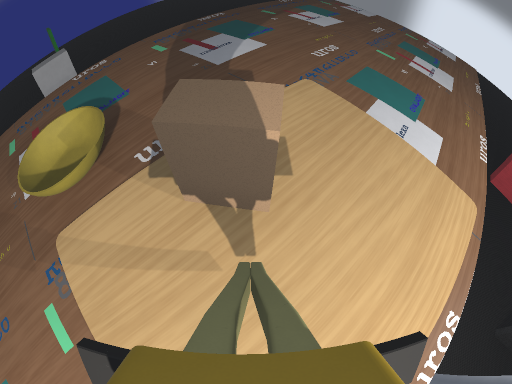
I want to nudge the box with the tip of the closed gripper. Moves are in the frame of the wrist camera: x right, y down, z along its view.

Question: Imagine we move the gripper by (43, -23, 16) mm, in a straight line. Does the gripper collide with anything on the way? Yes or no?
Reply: No

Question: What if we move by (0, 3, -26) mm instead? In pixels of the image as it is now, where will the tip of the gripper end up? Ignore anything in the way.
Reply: (249, 289)

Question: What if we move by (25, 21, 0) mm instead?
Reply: (284, 296)

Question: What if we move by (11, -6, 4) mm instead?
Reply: (265, 261)

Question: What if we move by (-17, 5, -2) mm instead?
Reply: (227, 278)

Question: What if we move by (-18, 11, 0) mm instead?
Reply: (226, 283)

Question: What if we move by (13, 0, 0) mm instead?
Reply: (268, 270)
